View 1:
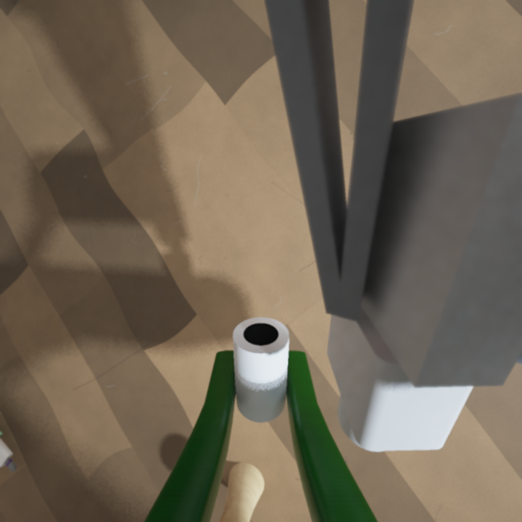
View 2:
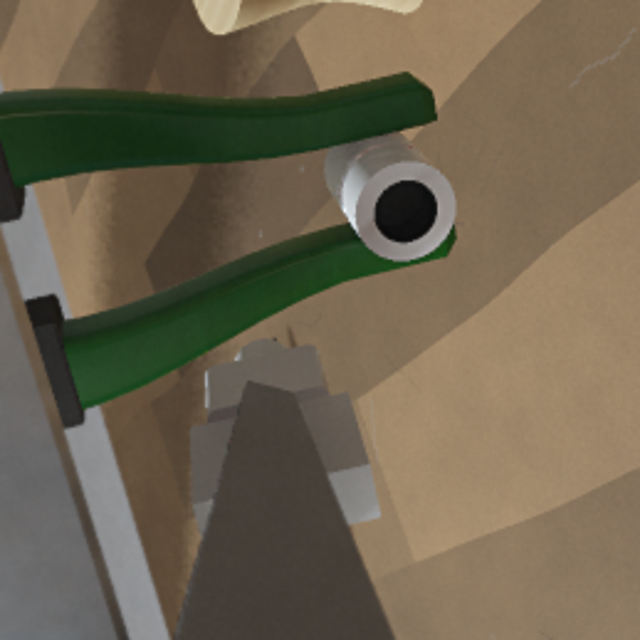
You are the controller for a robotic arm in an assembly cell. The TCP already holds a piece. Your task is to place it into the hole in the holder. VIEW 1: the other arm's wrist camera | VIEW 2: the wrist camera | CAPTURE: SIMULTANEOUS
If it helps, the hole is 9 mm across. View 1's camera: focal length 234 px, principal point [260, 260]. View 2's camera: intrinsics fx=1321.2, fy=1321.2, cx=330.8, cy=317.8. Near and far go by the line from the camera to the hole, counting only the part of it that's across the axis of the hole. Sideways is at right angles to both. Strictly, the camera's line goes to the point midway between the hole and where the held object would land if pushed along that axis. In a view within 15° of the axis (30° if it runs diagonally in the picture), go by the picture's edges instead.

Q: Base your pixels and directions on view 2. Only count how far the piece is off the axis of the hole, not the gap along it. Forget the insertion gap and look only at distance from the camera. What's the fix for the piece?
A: Move it toward the camera.

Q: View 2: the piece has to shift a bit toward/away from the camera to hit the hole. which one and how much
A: toward, 9 mm

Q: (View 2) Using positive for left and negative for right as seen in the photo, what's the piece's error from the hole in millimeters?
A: +27 mm

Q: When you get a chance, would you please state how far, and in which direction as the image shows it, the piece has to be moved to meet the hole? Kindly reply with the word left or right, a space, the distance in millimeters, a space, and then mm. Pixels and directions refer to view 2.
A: right 27 mm

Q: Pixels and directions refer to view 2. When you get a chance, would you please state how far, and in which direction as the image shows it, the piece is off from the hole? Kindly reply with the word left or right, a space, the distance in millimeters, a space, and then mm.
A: left 27 mm

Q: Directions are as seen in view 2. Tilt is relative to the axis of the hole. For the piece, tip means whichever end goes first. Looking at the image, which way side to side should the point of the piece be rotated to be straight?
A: Left

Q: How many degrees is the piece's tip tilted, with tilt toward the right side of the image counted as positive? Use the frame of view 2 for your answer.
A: 4°
